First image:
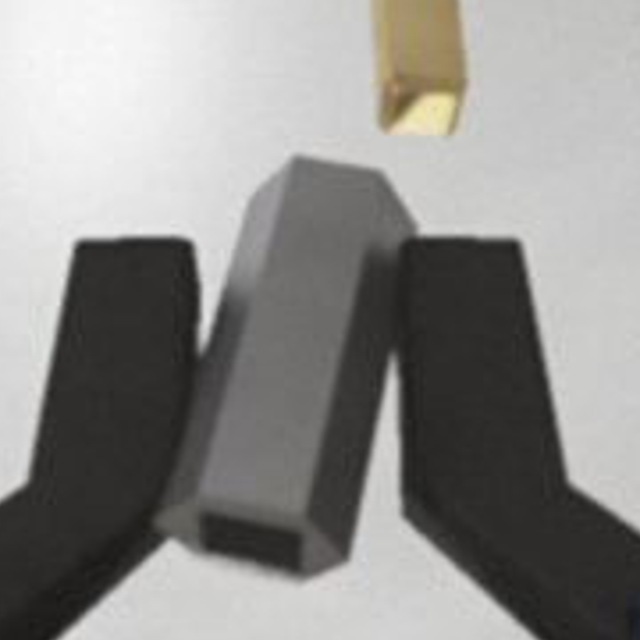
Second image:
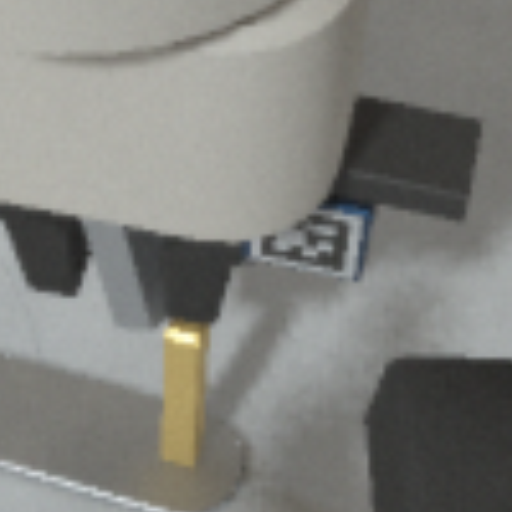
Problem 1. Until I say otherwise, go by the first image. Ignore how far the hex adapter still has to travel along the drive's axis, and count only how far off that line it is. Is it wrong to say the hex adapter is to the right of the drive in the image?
Yes
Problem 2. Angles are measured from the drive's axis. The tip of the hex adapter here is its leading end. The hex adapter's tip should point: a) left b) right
a
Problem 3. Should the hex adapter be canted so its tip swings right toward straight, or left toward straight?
Left
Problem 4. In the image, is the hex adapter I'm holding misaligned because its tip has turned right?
Yes
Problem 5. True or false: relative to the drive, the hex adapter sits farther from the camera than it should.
True
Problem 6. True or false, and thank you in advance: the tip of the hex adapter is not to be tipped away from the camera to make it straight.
True
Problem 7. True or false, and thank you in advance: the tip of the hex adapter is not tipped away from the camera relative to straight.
False
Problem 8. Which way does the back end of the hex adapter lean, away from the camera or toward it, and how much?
Toward the camera, 2 degrees.
